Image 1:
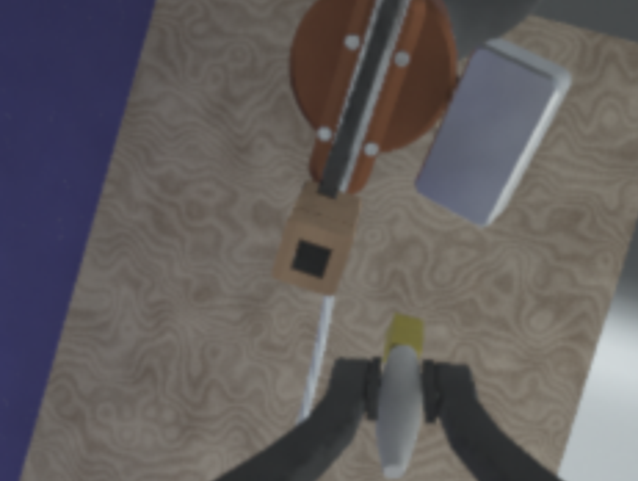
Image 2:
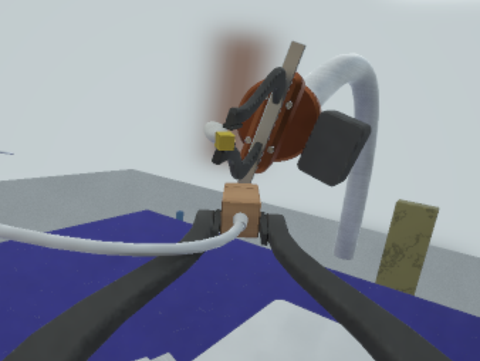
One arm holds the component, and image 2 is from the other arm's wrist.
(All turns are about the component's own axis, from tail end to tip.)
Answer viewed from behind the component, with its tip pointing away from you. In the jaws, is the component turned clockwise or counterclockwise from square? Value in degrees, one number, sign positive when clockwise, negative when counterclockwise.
15.4
